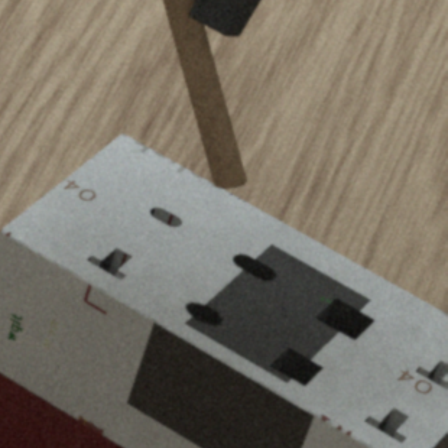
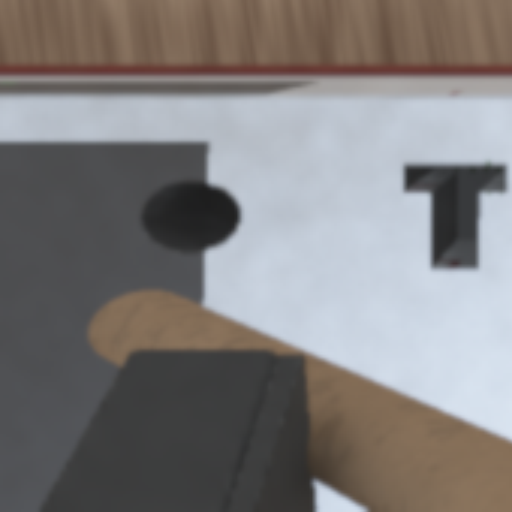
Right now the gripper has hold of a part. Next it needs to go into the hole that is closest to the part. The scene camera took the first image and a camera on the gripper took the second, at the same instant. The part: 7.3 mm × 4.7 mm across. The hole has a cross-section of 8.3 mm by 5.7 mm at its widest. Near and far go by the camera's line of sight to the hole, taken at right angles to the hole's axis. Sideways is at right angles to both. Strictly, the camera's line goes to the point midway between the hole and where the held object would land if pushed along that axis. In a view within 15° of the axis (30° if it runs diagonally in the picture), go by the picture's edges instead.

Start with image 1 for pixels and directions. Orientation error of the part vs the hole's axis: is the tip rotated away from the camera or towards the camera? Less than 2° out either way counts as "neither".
Towards

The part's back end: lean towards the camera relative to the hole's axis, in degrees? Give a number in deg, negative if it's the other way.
-12

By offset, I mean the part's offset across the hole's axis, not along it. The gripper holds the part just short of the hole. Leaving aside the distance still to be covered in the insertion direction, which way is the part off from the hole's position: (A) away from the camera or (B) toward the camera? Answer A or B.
A

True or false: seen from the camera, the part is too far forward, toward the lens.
False

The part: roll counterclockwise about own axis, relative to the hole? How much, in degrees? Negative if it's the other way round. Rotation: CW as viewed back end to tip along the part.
0

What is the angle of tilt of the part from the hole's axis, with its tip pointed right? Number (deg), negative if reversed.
32

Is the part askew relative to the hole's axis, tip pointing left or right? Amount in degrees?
Right, 32°

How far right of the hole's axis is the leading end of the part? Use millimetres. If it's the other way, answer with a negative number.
-3

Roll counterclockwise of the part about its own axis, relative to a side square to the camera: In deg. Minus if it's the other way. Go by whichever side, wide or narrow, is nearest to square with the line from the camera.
-34
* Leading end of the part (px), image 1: [231, 184]
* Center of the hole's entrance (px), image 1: [204, 313]
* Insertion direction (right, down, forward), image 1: [-0.16, 0.75, 0.64]
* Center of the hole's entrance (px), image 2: [190, 216]
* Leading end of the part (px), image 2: [141, 325]
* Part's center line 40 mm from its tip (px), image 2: [400, 456]
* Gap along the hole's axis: 29 mm
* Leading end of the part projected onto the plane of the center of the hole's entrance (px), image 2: [246, 261]
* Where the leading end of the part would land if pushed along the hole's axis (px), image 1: [193, 294]
